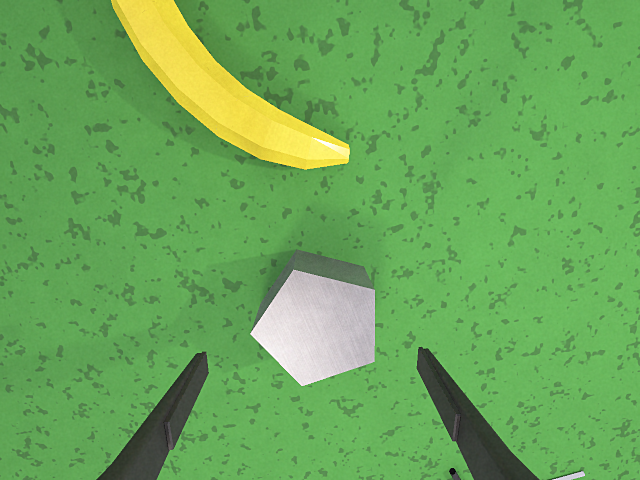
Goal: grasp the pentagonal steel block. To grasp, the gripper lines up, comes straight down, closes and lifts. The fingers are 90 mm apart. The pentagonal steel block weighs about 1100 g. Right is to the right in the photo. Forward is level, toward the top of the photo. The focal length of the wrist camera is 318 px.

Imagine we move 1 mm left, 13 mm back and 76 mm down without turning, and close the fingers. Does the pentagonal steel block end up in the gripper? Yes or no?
Yes

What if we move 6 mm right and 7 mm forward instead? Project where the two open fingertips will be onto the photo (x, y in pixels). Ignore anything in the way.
(221, 347) and (433, 342)

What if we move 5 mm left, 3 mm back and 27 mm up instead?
(170, 418) and (426, 412)

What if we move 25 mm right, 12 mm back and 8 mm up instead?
(266, 397) and (480, 391)

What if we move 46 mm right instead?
(315, 360) and (520, 355)
